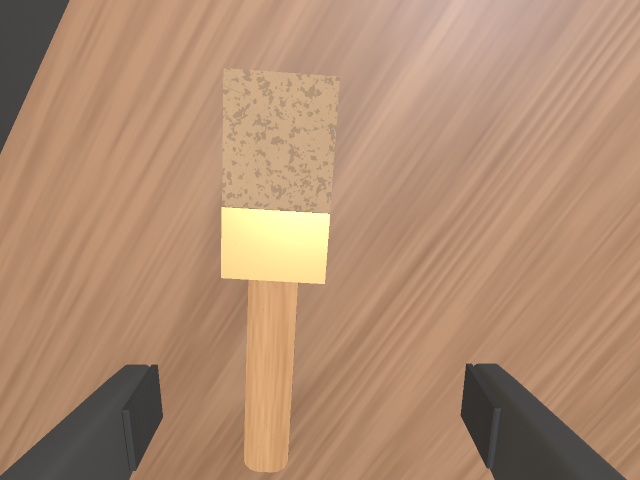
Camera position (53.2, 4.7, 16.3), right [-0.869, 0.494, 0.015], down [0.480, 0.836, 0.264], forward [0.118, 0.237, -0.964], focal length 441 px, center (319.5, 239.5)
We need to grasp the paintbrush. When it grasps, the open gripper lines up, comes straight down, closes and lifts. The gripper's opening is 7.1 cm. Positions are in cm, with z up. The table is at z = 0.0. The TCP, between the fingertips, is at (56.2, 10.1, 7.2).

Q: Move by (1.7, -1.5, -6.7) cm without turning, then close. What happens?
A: It's held firmly, and lifts cleanly.

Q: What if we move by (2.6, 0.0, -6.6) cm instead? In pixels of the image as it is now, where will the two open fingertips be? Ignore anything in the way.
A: (161, 319) and (345, 319)

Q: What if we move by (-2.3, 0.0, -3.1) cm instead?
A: (258, 295) and (498, 295)

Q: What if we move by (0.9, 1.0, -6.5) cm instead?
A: (212, 318) and (396, 318)
